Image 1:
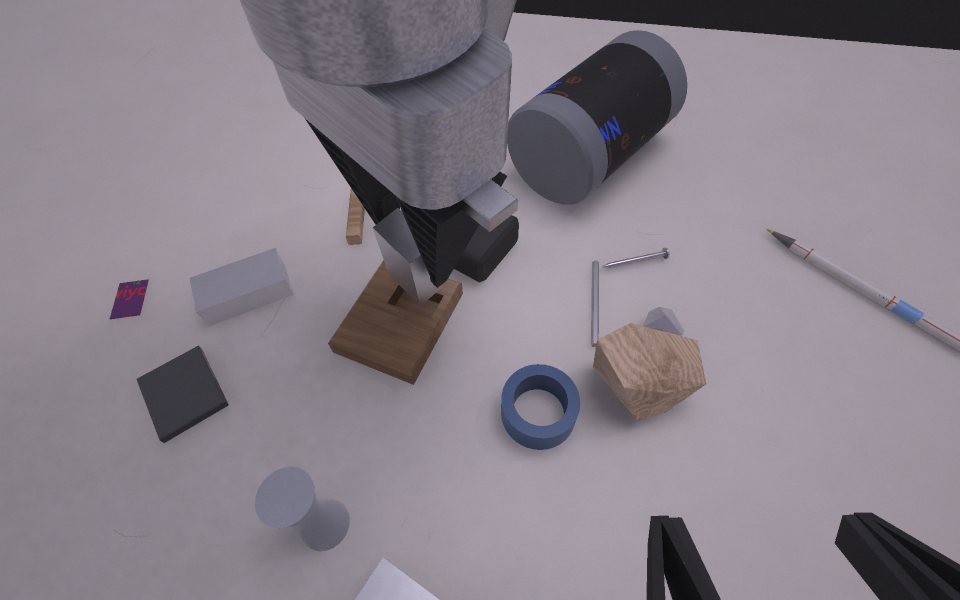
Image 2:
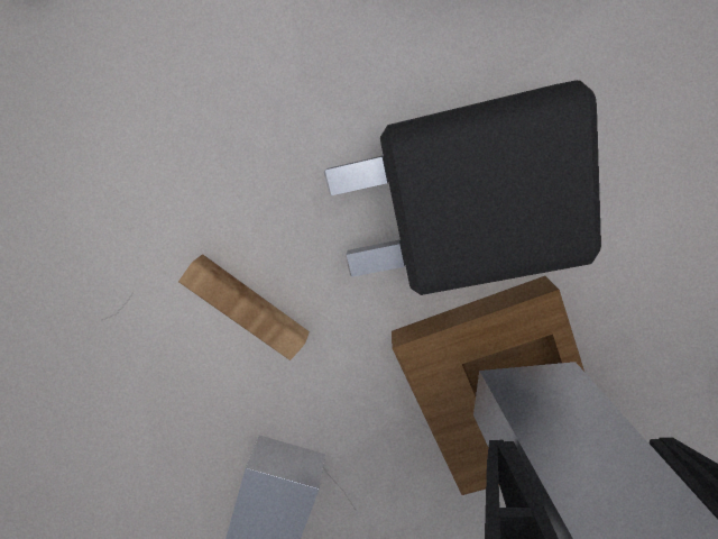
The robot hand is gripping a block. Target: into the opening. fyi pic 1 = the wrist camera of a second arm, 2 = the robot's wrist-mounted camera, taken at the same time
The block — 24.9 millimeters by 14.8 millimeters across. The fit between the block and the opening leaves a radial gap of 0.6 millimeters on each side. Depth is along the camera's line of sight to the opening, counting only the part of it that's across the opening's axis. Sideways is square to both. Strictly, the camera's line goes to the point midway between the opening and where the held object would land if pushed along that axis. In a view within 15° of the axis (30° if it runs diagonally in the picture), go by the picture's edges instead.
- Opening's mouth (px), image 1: [415, 299]
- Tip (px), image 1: [415, 281]
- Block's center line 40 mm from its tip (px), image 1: [405, 244]
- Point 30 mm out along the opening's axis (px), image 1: [407, 265]
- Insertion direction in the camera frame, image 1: [0.03, 0.55, 0.83]
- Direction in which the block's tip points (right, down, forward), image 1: [-0.01, 0.38, 0.92]
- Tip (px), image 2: [523, 388]
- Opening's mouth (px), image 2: [514, 372]
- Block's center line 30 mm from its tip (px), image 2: [595, 498]
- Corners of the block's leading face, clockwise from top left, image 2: [479, 370], [575, 361], [563, 405], [473, 415]
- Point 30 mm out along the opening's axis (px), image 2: [555, 452]
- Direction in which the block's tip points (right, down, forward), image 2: [-0.11, -0.44, 0.89]
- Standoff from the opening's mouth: 12.1 mm
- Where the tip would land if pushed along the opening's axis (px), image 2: [509, 362]
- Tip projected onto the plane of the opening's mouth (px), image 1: [418, 294]
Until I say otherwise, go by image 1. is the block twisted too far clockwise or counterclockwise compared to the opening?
clockwise
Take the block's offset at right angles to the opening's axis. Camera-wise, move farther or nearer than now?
Nearer
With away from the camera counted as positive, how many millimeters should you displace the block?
-3.0 mm
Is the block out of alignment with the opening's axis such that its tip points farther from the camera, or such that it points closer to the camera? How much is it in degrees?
Farther, 11.1°
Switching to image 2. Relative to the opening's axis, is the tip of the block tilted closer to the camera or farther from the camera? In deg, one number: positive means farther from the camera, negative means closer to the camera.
-9.7
